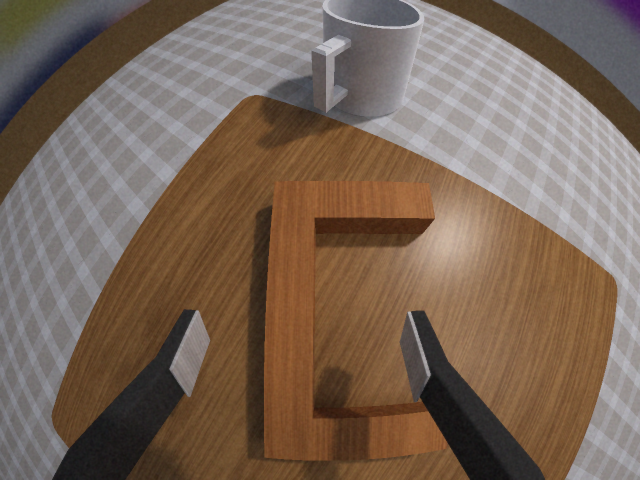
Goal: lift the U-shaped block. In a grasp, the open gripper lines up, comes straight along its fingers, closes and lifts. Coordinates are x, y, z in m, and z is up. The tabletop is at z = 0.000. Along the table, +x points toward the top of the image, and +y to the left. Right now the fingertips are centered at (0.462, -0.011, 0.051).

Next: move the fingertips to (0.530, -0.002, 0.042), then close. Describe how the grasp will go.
The fingers miss it, and close on air.

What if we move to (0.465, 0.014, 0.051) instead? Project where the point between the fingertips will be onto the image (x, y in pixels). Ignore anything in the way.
(245, 321)

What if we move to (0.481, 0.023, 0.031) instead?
(240, 292)

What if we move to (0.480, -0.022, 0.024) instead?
(327, 297)

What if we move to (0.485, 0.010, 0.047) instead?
(257, 279)

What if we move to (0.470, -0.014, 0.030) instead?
(311, 315)
